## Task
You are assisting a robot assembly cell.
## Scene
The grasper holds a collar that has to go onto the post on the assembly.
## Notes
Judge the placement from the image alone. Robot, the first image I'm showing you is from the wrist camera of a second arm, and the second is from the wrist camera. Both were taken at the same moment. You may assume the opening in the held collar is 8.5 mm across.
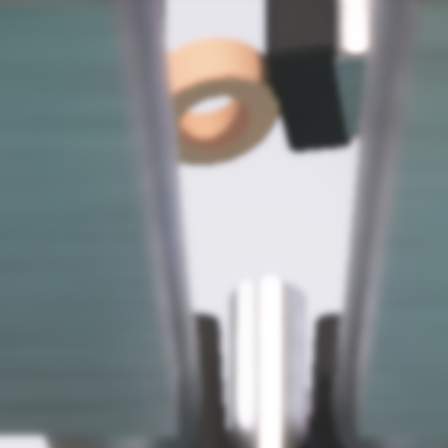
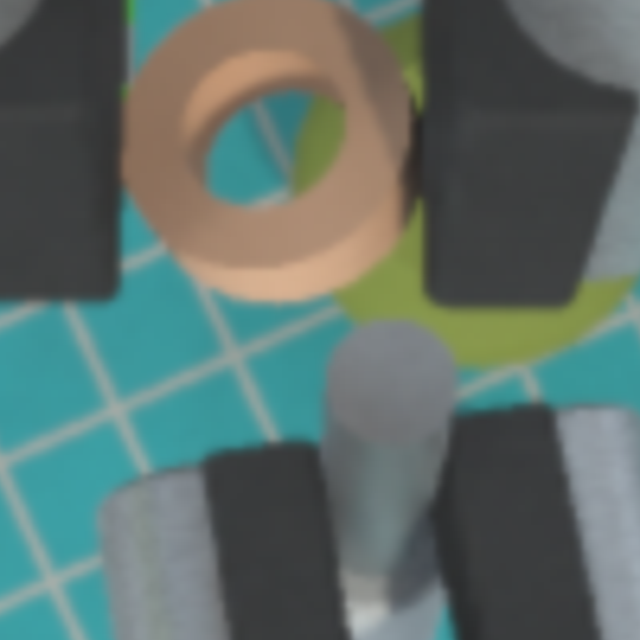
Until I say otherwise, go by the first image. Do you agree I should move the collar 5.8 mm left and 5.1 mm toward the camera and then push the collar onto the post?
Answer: No. That move goes the wrong way. Swing the collar's tail end 13.1° right and 2.7° toward the camera, pivoting on its leading end. Shift the collar 5.8 mm right and 5.1 mm toward the camera. Then push it straight on.
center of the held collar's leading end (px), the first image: (215, 124)
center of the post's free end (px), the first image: (267, 299)
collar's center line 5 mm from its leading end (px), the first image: (206, 88)
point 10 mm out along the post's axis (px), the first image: (267, 214)
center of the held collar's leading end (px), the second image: (286, 166)
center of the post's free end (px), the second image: (392, 381)
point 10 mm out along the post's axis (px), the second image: (400, 328)
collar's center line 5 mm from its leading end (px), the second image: (264, 129)
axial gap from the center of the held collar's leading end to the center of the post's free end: 24.6 mm
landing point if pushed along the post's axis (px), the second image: (283, 320)
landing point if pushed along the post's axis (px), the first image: (213, 321)

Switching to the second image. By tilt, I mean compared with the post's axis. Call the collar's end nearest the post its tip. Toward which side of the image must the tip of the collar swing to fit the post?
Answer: Left

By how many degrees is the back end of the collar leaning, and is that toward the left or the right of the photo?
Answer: 13.3°, toward the left.
